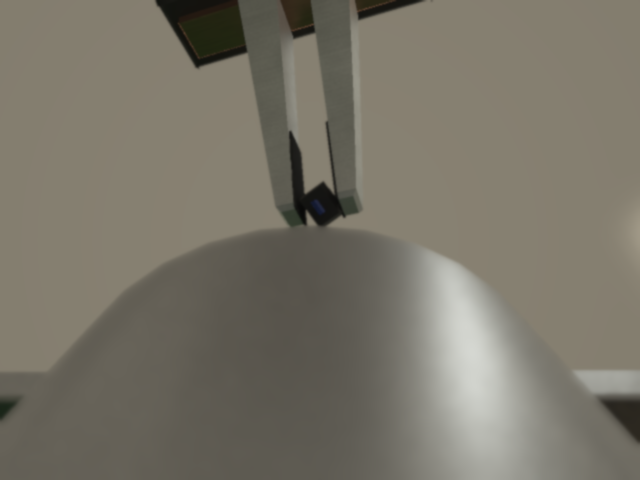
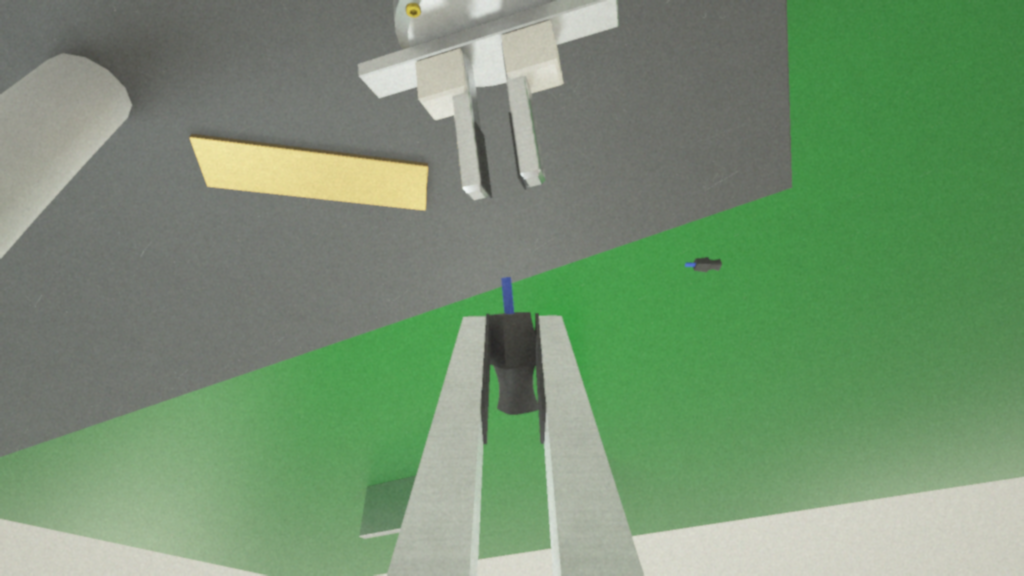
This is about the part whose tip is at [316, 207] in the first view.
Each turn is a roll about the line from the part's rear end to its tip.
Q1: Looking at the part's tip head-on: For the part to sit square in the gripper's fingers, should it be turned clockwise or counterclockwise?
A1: Clockwise
